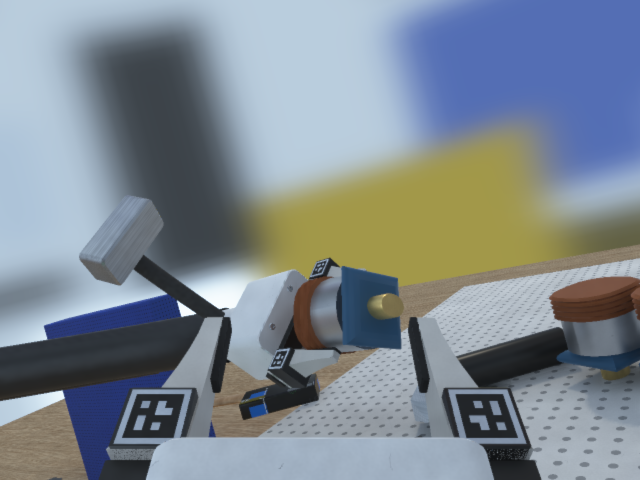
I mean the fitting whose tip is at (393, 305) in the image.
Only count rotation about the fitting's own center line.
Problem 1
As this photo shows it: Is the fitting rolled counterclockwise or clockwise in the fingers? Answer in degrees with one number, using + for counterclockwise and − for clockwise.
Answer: 28
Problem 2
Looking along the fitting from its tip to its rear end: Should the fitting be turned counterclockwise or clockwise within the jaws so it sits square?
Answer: Clockwise
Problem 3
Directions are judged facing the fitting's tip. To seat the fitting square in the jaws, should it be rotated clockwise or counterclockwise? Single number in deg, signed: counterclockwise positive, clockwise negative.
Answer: -28
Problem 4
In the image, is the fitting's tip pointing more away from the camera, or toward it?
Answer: Toward
